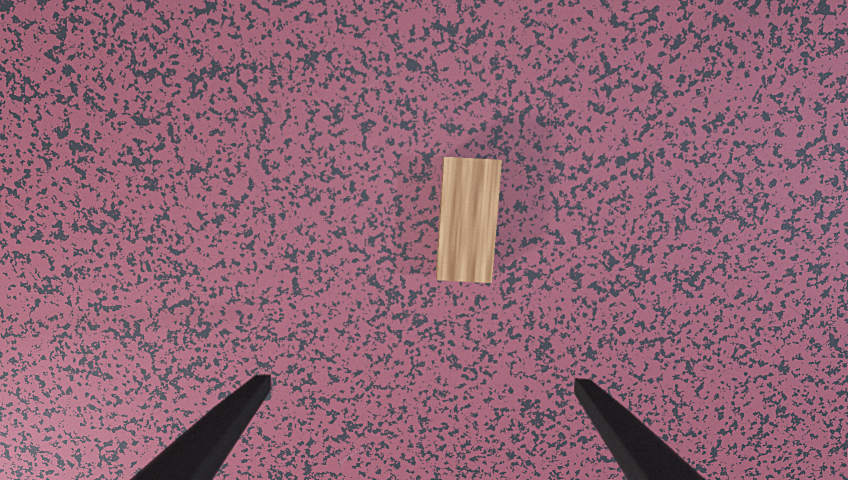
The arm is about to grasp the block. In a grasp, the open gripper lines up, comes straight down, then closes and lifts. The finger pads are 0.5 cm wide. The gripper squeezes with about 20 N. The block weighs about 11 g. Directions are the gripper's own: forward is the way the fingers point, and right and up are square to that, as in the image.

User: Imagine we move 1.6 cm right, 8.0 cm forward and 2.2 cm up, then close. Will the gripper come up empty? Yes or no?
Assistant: No
